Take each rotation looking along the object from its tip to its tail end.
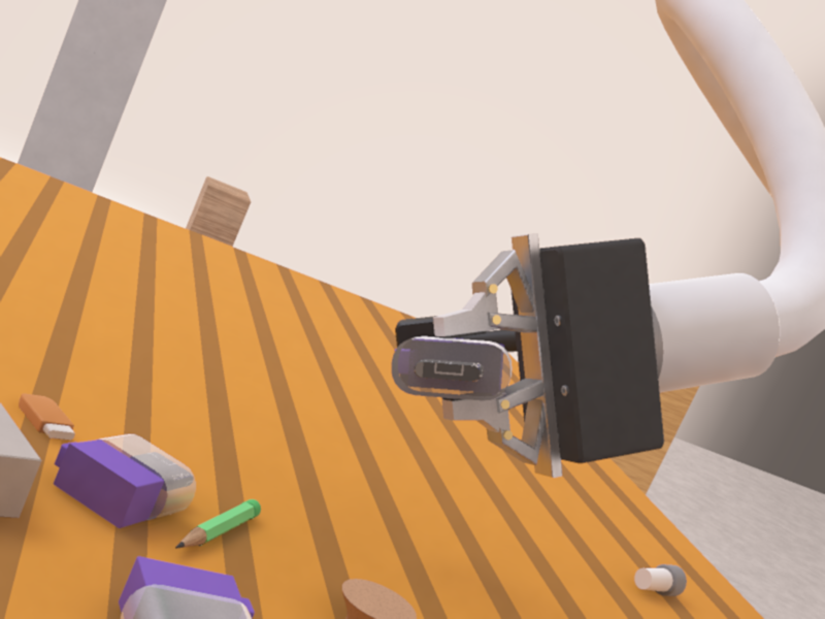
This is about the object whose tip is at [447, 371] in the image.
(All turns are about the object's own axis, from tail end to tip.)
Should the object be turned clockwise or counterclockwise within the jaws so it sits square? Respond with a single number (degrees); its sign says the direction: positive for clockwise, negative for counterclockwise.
-10
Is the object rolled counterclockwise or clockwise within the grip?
clockwise
